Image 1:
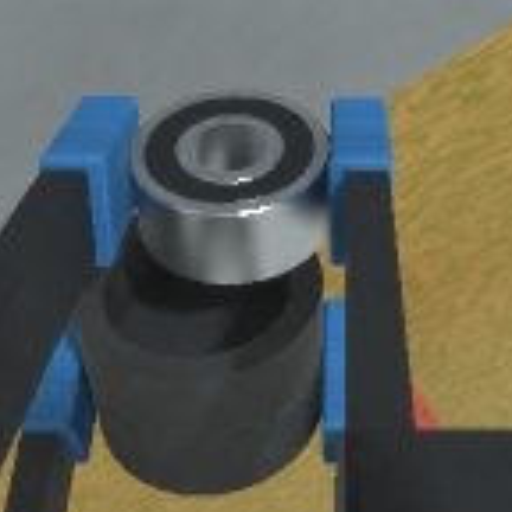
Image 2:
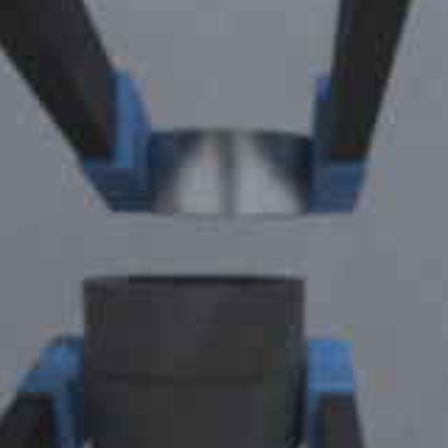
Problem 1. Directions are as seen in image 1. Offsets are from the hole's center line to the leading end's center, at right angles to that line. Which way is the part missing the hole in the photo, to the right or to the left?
It's missing it to the right.

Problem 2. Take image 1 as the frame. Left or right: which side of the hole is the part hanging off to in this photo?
right

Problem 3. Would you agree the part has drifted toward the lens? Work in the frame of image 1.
No

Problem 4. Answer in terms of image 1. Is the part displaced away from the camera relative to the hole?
Yes
